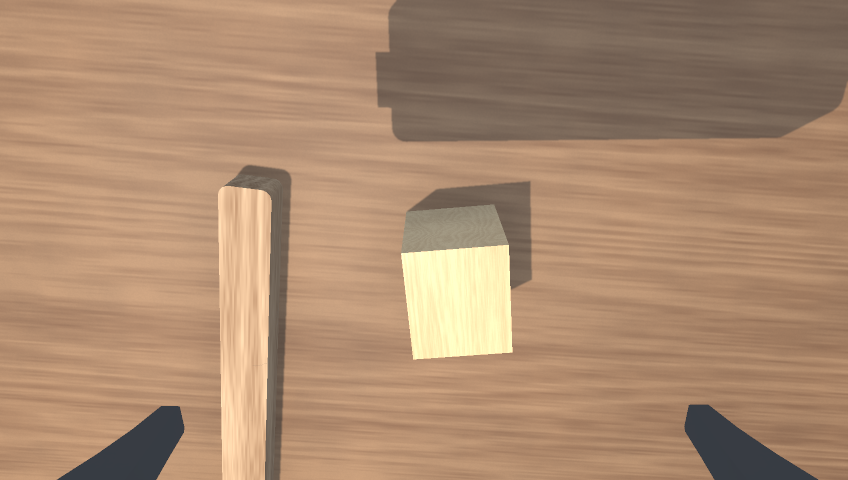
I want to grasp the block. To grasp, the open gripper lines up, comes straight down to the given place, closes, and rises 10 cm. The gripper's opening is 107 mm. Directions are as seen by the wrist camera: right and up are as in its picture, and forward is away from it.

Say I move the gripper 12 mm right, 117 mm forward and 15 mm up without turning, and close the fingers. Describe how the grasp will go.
It's held firmly, and lifts cleanly.

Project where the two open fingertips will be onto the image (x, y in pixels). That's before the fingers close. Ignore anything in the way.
[332, 291] and [579, 290]
